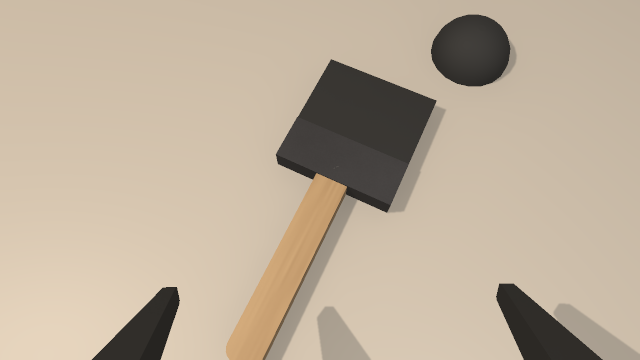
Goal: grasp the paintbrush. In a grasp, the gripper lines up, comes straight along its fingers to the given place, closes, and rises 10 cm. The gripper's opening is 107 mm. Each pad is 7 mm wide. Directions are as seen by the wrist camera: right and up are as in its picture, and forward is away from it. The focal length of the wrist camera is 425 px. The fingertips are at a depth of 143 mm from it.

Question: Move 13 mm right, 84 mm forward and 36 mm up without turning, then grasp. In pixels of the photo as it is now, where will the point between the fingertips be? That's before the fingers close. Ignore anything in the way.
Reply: [356, 182]

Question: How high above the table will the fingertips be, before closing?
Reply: 12 mm

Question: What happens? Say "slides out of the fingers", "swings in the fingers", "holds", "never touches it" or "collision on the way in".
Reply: slides out of the fingers

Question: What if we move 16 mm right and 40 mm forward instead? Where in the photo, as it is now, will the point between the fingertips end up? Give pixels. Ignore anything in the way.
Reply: [371, 267]

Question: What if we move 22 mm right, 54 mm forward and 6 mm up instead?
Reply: [381, 248]

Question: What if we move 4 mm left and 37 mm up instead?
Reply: [327, 180]
